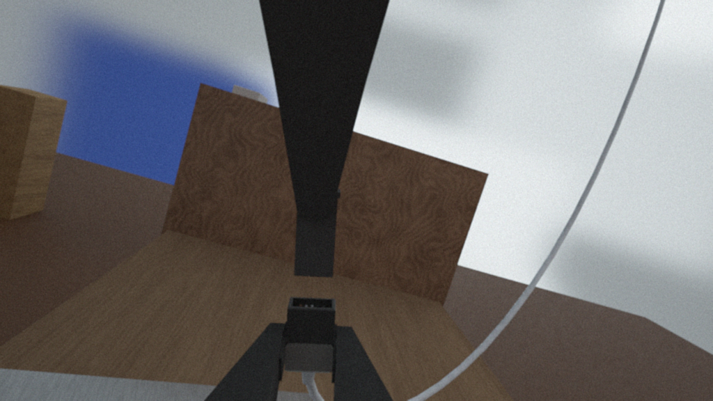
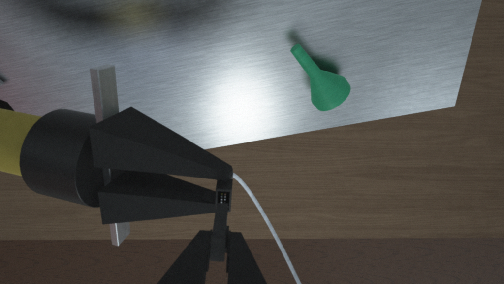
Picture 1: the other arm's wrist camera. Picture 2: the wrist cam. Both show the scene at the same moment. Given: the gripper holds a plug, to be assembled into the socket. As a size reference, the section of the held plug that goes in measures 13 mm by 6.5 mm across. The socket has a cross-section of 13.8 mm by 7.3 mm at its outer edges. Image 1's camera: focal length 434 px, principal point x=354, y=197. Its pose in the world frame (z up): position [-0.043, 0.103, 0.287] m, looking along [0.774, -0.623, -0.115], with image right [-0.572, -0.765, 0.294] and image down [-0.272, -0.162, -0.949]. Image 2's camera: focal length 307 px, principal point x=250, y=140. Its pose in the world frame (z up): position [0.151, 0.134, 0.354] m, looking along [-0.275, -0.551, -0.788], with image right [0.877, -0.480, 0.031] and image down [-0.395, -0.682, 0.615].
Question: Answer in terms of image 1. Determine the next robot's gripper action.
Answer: It's lined up and straight, so guide it straight in.
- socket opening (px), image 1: x=312, y=302
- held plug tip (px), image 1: x=313, y=273
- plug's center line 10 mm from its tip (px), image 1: x=315, y=245
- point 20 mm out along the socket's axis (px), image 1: x=315, y=247
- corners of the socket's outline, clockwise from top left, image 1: x=293, y=297, x=332, y=299, x=332, y=308, x=291, y=306
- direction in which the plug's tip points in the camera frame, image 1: [-0.07, 0.98, 0.17]
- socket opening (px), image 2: x=223, y=201
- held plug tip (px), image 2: x=221, y=212
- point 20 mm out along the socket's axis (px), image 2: x=220, y=223
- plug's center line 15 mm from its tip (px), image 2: x=220, y=230
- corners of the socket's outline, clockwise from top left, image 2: x=217, y=191, x=229, y=191, x=228, y=210, x=216, y=210
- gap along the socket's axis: 10.6 mm
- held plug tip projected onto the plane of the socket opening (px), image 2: x=223, y=201
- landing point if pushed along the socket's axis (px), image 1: x=312, y=302
